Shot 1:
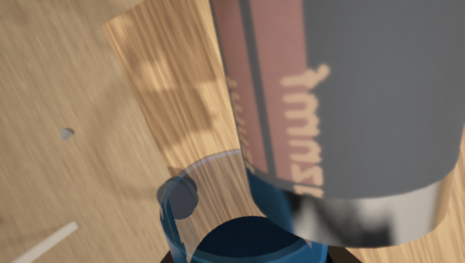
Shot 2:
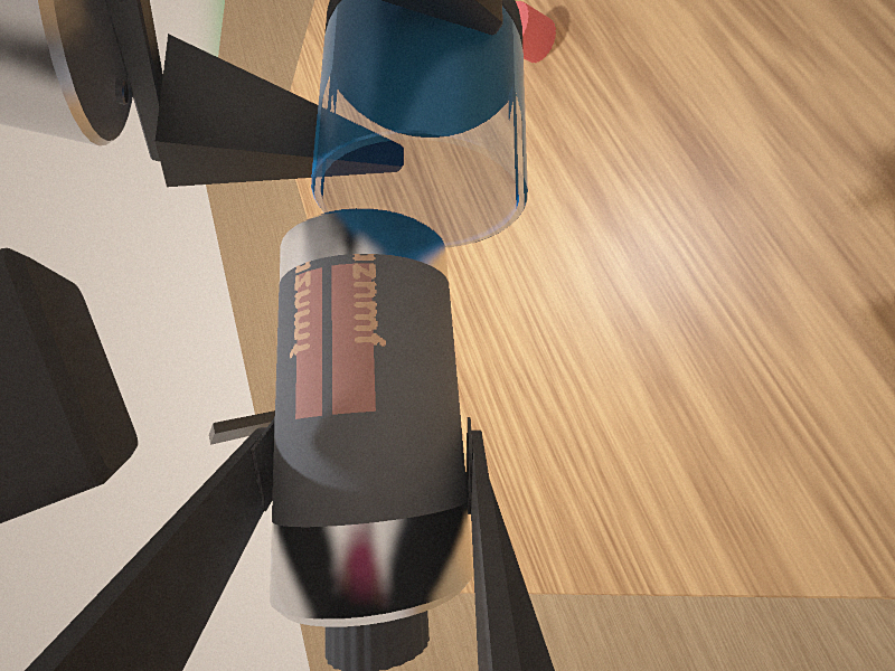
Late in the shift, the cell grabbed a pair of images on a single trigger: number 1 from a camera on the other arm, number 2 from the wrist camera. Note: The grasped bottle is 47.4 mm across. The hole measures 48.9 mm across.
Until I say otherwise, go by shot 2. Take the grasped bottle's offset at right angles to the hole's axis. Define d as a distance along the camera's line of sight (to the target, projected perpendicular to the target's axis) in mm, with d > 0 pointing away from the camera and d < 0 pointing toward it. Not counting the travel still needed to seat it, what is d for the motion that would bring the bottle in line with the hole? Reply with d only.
-22.3
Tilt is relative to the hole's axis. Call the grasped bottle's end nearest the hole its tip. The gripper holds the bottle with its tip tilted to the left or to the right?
The tip is tilted to the left.
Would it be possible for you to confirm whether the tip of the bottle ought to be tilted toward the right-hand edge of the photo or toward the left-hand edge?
It ought to be tilted toward the right-hand edge.
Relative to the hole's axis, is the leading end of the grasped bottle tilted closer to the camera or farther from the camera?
Farther
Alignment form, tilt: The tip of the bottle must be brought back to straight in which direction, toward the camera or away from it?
The tip must be brought back 4° toward the camera.
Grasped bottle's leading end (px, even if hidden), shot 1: [331, 181]
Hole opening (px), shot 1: [242, 186]
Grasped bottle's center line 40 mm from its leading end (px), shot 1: [323, 32]
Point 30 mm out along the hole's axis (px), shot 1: [232, 96]
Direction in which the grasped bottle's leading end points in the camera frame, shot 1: [0.20, 0.92, 0.35]
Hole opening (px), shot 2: [421, 205]
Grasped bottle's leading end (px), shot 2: [366, 249]
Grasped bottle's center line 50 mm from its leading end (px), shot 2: [371, 419]
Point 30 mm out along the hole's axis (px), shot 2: [417, 320]
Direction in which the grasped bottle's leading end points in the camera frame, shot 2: [-0.08, -0.96, 0.27]
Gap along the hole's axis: 3.4 mm
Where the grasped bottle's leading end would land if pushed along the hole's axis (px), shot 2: [366, 239]
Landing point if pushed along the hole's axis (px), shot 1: [330, 190]
